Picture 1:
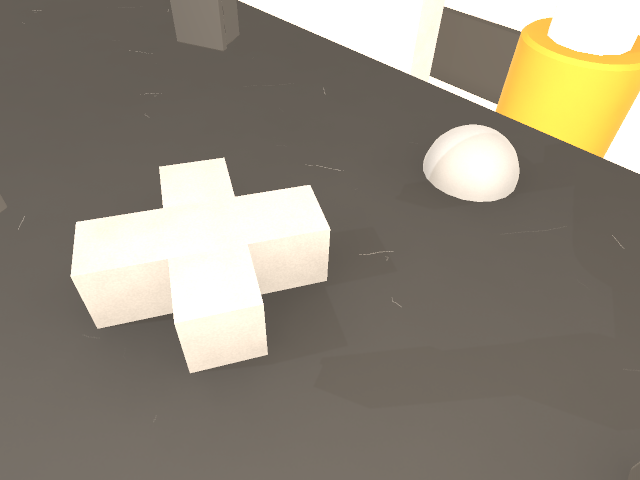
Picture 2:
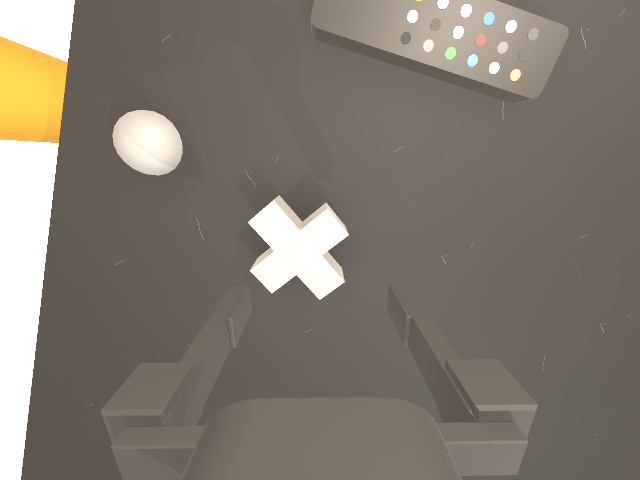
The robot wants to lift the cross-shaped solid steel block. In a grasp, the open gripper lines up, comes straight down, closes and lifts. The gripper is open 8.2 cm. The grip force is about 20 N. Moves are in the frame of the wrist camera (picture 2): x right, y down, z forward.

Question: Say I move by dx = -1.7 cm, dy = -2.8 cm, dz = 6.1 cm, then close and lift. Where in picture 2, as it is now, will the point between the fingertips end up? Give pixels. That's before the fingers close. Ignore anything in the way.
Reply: (298, 247)

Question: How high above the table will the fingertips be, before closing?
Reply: 1.5 cm

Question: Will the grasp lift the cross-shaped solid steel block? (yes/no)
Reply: yes

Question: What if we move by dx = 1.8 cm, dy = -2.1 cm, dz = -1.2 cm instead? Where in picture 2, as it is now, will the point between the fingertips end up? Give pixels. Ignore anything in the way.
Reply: (350, 264)

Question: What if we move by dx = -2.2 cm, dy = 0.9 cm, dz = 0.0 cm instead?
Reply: (282, 312)

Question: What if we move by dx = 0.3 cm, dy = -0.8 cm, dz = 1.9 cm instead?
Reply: (323, 278)

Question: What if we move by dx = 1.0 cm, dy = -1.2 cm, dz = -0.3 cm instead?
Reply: (336, 278)

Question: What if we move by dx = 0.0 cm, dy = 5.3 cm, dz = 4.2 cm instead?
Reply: (319, 353)

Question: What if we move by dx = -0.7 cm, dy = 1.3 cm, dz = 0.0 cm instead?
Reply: (307, 318)

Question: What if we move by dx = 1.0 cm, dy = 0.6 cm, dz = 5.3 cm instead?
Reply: (331, 289)
